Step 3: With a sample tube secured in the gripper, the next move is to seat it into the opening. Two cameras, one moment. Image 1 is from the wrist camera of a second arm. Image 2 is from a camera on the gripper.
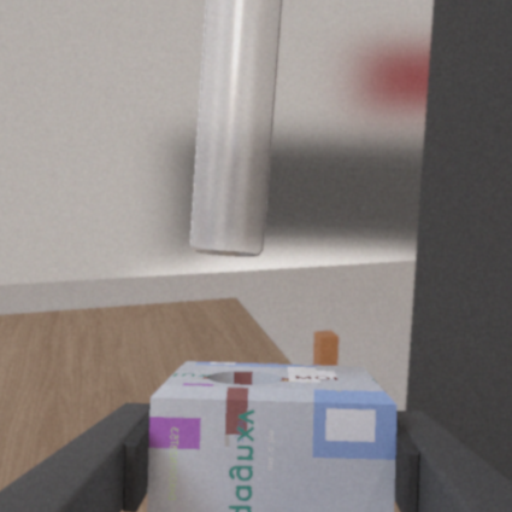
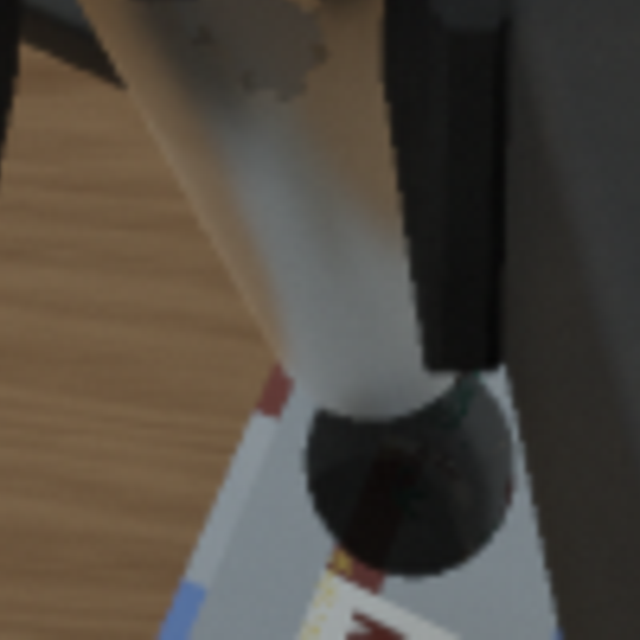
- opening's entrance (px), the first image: [244, 377]
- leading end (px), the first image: [226, 253]
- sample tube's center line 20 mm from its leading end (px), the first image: [234, 139]
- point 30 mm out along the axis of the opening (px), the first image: [249, 217]
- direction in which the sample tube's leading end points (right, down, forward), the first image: [-0.08, 0.99, 0.10]
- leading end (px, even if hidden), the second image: [373, 307]
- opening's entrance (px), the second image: [410, 462]
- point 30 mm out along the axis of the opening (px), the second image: [443, 386]
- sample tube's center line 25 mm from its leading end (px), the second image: [341, 220]
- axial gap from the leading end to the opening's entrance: 23.1 mm
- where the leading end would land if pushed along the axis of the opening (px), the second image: [355, 372]
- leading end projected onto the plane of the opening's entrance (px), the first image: [222, 382]
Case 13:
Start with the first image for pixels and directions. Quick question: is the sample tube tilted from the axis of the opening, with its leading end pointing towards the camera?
no
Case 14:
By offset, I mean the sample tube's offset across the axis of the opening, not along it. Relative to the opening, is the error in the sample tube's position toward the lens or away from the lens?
Toward the lens
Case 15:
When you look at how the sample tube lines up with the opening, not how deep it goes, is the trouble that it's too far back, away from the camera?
No
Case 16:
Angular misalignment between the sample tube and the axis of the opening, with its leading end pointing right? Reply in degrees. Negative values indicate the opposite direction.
-2
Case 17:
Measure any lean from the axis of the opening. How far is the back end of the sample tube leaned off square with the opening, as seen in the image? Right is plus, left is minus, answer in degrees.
2°
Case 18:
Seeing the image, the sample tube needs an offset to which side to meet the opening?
The right
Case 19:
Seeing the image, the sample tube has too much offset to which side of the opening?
The left
